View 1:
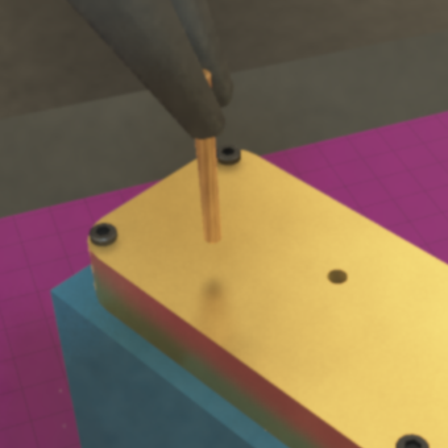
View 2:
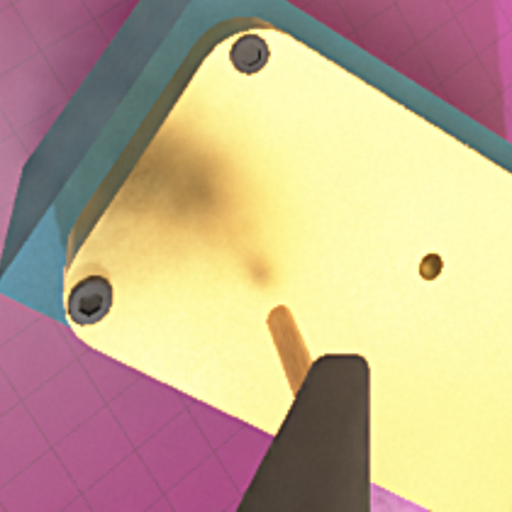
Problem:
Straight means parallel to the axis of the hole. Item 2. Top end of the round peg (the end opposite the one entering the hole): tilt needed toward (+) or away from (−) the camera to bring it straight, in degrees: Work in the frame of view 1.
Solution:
3°
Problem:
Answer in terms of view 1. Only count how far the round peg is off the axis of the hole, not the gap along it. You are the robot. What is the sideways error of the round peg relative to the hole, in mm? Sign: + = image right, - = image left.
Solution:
-27.7 mm
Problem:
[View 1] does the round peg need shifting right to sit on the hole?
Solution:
yes
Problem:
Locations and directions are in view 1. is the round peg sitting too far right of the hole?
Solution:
no
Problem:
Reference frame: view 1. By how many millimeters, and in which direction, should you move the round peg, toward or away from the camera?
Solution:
4.0 mm toward the camera
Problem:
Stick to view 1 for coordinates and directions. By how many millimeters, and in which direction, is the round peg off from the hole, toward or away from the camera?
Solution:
4.0 mm away from the camera
